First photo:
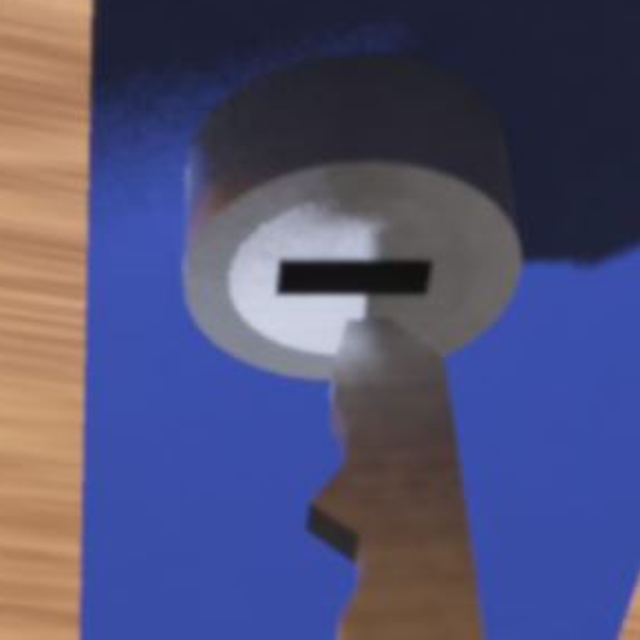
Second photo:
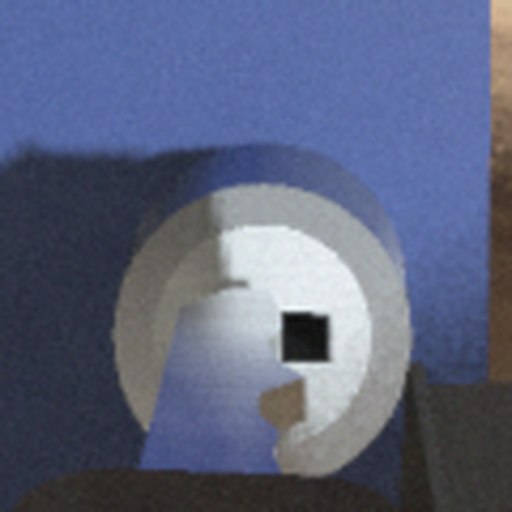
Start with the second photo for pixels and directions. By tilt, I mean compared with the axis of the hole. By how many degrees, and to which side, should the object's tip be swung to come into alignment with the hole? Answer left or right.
2 degrees, left
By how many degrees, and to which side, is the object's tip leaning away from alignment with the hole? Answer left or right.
2 degrees, right
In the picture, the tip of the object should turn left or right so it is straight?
left
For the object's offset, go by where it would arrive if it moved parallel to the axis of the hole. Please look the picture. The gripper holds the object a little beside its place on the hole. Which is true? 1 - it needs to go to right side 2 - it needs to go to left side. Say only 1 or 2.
1
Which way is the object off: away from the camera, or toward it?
toward
